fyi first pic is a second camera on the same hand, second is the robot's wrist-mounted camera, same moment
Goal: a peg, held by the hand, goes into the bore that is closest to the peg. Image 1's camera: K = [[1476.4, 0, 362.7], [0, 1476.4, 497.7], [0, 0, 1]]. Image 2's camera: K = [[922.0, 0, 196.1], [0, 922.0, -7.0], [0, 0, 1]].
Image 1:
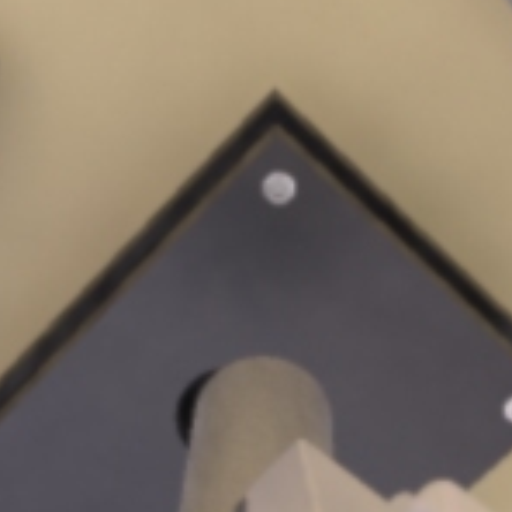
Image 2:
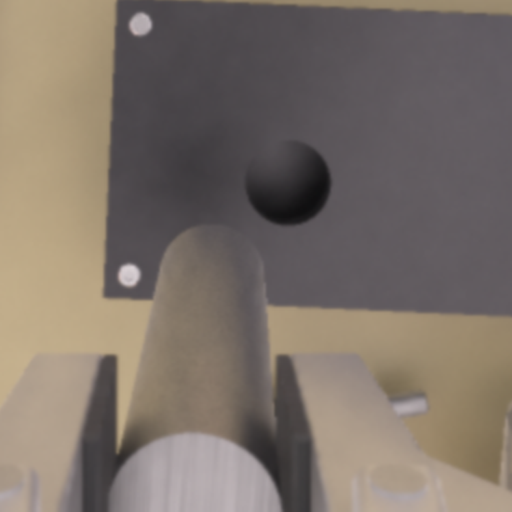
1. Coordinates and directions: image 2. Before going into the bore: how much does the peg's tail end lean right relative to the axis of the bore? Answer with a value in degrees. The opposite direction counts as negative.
-2.6
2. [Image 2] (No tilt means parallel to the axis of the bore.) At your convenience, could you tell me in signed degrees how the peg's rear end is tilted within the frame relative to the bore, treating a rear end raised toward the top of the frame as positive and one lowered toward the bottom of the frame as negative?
-4.5°
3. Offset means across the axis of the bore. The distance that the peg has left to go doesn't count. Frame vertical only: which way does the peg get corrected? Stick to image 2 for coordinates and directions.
Toward the top
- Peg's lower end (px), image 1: [263, 421]
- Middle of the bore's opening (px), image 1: [232, 418]
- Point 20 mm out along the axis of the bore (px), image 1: [231, 478]
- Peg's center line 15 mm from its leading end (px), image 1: [261, 466]
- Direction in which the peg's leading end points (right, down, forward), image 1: [-0.04, -0.42, 0.90]
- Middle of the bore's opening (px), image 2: [288, 182]
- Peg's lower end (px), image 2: [212, 275]
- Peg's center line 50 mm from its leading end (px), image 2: [200, 434]
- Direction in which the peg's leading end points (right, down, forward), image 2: [0.05, -0.08, 1.00]
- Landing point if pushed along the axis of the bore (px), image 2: [209, 222]
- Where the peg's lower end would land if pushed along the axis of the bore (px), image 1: [261, 312]
